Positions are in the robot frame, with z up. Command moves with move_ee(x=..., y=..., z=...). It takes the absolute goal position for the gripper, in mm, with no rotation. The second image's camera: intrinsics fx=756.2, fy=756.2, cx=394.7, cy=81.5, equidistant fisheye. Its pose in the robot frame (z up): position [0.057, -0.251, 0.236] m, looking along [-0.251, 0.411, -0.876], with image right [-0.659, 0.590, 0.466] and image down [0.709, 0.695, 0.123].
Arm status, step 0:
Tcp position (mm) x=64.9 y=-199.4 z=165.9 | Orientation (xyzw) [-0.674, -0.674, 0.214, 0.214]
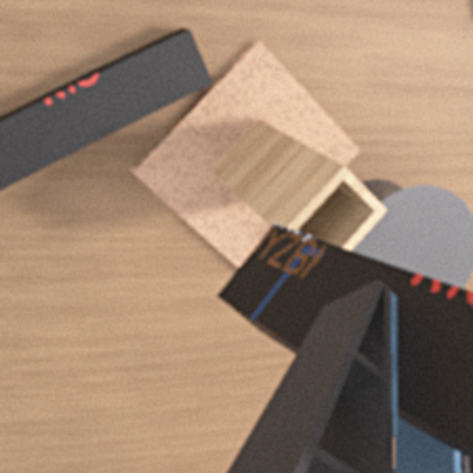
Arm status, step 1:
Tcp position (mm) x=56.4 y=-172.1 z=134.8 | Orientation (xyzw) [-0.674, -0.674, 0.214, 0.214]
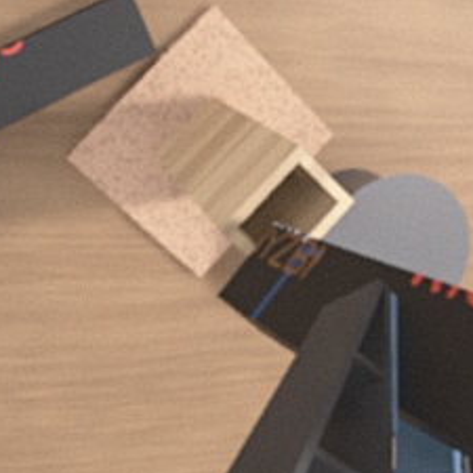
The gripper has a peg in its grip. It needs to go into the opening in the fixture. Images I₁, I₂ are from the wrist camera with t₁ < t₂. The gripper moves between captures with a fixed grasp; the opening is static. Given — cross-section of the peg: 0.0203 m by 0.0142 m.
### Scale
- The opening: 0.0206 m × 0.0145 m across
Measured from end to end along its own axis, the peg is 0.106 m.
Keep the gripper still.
move_ee(x=56.4, y=-172.1, z=134.8)

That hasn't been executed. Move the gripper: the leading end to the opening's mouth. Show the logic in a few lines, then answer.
Now at x=56.4 y=-172.1 z=134.8
Move by x=-13.4 y=-3.4 z=-6.5
x: 56.4 - 13.4 = 43.0
y: -172.1 - 3.4 = -175.5
z: 134.8 - 6.5 = 128.3
Answer: move_ee(x=43.0, y=-175.5, z=128.3)

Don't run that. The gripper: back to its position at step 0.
move_ee(x=64.9, y=-199.4, z=165.9)
